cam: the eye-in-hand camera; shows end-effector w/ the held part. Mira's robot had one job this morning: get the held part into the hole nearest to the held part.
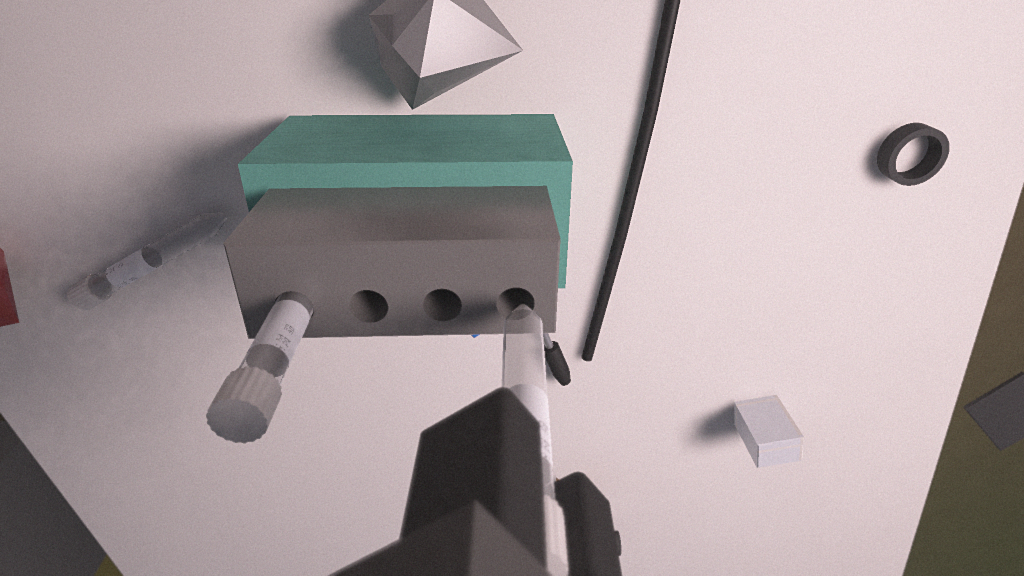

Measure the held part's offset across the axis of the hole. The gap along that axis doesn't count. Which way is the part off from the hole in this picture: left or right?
right
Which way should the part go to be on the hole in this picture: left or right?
left
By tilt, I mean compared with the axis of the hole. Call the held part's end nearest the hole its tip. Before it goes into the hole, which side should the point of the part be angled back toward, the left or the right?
It should be angled back toward the left.
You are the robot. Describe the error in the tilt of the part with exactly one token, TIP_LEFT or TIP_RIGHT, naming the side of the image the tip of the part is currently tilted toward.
TIP_RIGHT
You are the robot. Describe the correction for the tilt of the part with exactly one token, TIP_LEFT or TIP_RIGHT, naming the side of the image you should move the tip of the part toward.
TIP_LEFT
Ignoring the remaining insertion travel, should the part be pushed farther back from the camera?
Yes.
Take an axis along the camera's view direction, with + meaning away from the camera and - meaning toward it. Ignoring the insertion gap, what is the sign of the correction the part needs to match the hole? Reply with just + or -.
+
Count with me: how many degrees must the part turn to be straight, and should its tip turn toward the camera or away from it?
2 degrees, toward the camera.
